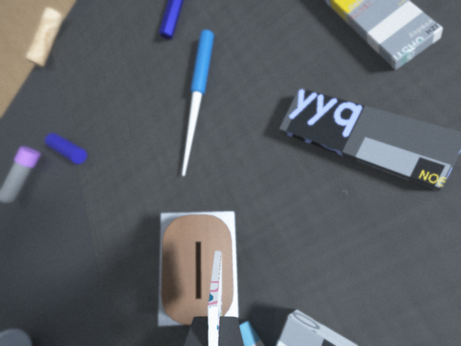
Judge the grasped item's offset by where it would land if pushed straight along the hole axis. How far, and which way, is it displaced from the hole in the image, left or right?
7 mm right

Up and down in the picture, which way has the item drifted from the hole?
Down

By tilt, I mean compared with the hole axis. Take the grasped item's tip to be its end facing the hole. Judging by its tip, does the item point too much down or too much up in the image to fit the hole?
up

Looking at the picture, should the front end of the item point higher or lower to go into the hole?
lower

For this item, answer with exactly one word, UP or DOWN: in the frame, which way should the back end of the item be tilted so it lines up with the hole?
UP

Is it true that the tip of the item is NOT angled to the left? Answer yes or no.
yes

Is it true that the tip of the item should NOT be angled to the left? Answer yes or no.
no

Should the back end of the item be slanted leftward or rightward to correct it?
It should be slanted rightward.
